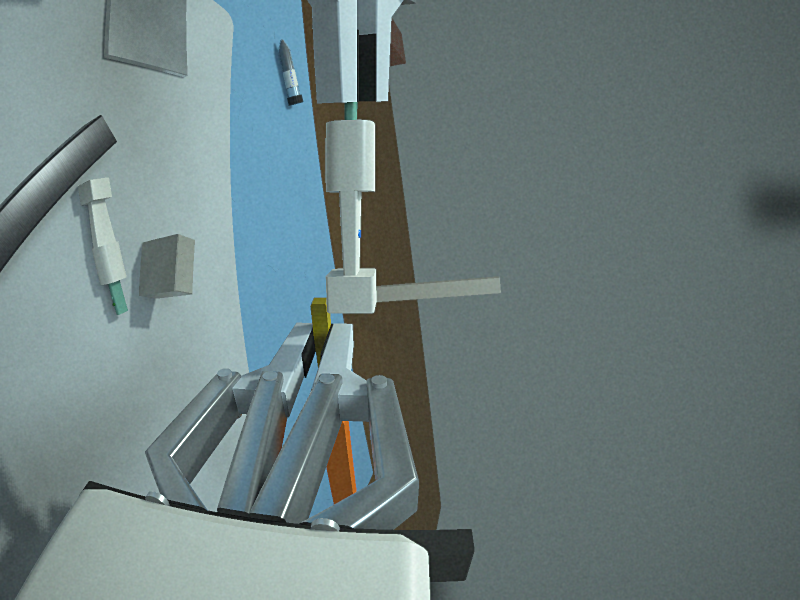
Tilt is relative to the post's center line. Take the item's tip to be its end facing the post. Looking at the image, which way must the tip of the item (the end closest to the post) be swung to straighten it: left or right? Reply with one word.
right

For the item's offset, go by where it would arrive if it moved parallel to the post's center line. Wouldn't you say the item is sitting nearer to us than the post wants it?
Yes

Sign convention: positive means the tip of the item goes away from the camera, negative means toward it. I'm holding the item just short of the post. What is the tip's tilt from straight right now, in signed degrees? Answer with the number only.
-14.5

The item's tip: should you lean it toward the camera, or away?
away

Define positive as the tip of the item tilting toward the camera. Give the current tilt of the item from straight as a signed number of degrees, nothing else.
14.5

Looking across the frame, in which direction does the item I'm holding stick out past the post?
To the right.

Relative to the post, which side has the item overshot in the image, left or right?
Right

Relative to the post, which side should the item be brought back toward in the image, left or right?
Left
